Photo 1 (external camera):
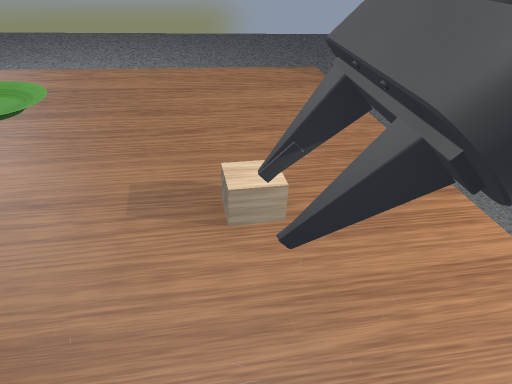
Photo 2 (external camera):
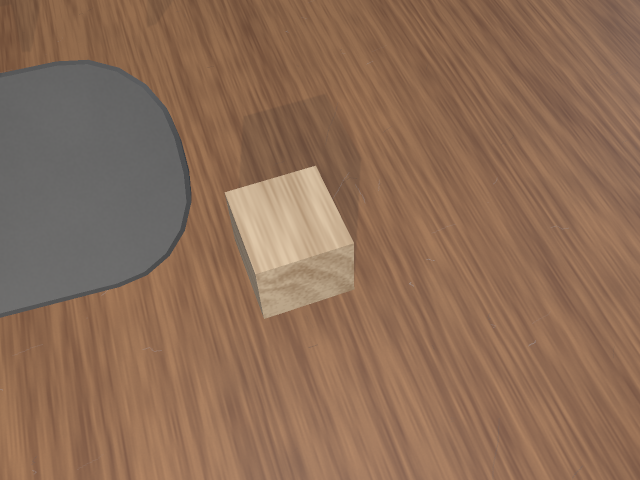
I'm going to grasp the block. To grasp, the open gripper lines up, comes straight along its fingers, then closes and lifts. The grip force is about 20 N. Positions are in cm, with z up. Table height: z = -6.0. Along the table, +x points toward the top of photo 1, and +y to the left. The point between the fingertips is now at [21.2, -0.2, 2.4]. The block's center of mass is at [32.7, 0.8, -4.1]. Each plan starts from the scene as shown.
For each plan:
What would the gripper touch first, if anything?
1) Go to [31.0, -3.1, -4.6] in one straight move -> The block
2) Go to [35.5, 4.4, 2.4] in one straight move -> Nothing
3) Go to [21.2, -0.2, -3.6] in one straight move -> Nothing
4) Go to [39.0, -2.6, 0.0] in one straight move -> Nothing
